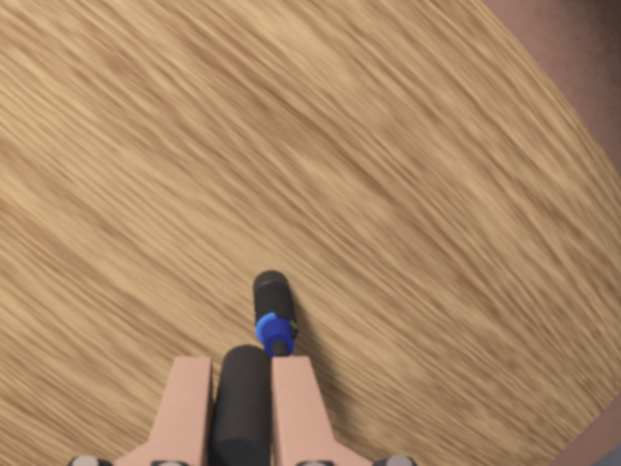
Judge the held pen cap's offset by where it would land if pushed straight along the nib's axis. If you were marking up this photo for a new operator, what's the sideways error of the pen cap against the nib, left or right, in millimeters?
Left, 8.9 mm
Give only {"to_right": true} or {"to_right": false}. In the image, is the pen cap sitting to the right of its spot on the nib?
{"to_right": false}
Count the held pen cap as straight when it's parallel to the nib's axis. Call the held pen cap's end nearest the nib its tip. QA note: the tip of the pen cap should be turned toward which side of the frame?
Left
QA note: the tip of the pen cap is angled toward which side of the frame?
Right
